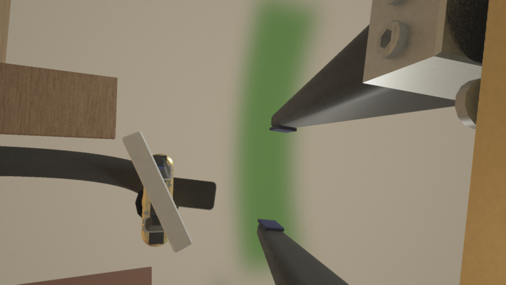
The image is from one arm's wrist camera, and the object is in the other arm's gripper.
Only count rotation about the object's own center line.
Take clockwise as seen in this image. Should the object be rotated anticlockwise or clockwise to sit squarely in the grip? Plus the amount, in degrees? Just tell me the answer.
26° clockwise
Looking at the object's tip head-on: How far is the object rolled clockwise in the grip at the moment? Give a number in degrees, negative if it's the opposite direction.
-26
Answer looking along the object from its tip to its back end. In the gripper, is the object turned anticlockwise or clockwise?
anticlockwise
